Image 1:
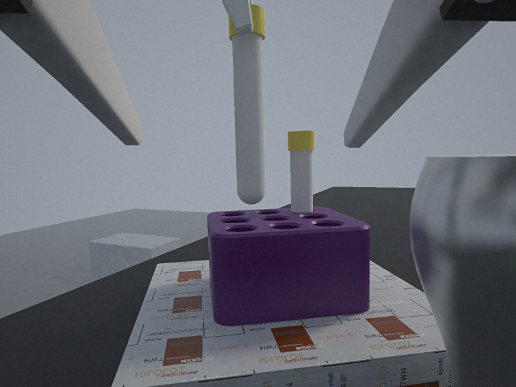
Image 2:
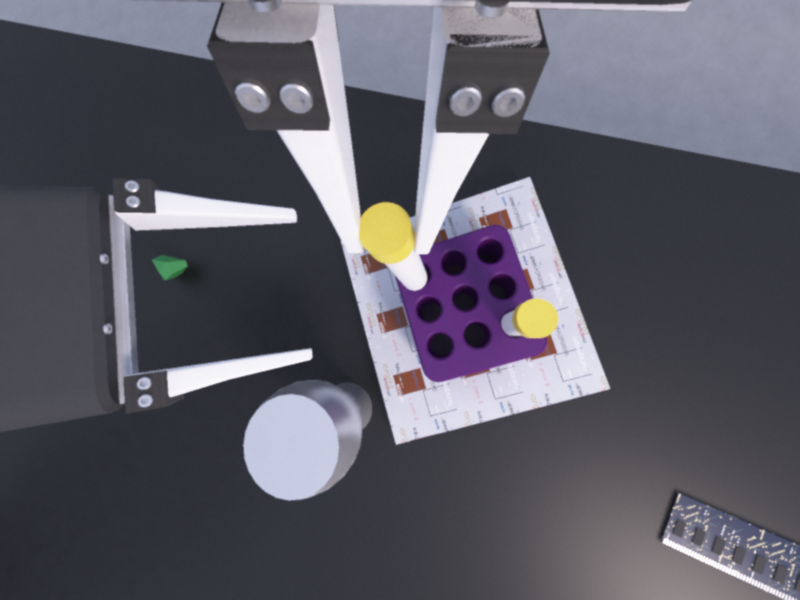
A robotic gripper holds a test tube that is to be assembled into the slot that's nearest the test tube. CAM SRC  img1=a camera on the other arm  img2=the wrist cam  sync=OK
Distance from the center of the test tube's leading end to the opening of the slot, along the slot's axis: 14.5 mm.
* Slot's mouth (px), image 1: [240, 228]
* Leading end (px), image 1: [251, 204]
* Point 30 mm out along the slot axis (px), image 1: [238, 178]
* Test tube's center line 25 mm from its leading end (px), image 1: [250, 161]
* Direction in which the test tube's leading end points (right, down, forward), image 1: [0.03, 0.99, 0.11]
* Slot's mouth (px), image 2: [417, 273]
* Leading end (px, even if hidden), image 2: [415, 279]
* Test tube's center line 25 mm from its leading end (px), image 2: [411, 272]
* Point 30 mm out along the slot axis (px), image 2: [413, 264]
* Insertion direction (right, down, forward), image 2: [0.15, 0.12, 0.98]
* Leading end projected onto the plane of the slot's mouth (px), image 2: [417, 283]
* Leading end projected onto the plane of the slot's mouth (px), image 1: [252, 228]

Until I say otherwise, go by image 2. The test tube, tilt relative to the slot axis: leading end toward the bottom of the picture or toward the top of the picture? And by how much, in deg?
0.0 deg

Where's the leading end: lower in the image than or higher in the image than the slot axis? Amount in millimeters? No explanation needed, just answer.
7.2 mm lower

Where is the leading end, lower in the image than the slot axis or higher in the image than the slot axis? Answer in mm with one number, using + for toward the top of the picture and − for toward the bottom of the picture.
-7.2

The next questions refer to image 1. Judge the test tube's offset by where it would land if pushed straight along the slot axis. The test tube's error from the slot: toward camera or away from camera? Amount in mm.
Toward camera, 1.3 mm.

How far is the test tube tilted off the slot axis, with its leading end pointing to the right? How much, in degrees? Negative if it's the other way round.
0.0
